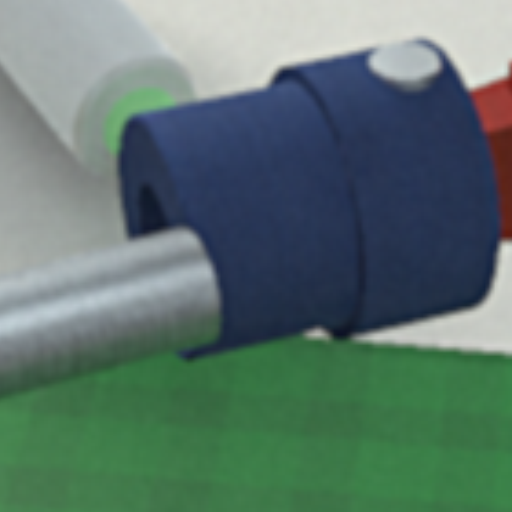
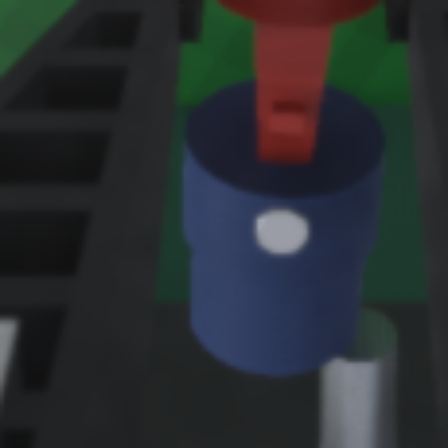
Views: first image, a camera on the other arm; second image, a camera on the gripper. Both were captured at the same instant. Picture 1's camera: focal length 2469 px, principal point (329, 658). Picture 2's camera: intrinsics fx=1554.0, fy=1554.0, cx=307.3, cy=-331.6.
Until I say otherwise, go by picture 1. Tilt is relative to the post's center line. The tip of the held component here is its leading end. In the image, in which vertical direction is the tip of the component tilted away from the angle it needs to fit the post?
Up
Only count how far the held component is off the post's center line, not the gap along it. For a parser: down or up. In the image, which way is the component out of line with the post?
up
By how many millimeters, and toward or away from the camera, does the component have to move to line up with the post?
9 mm toward the camera.
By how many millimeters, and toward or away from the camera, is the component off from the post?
9 mm away from the camera.
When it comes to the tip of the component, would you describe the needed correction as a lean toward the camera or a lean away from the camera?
Toward
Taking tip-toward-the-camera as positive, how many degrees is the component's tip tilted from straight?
-2.5 degrees
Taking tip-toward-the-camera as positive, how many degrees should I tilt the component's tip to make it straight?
2.5 degrees
